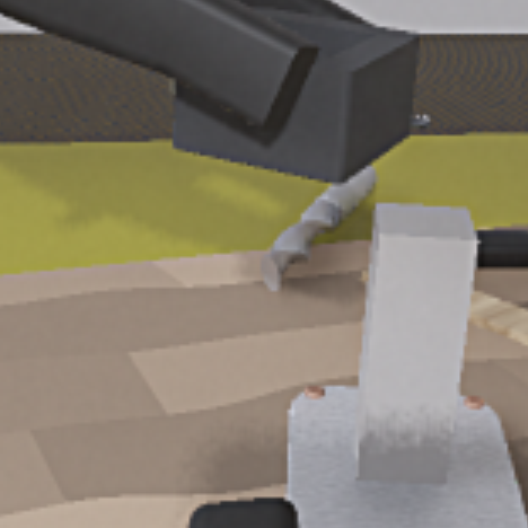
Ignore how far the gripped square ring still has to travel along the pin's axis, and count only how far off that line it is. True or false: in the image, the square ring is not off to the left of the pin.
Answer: False
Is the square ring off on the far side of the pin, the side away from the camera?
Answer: No
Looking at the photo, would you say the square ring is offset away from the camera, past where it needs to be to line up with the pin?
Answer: No
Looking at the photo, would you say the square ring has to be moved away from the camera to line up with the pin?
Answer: Yes
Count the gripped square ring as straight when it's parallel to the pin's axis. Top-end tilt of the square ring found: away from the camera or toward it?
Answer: The top end is tilted 2.1° toward the camera.
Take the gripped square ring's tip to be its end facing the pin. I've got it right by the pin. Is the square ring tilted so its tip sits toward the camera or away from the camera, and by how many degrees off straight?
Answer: Tip away from the camera, 2.1°
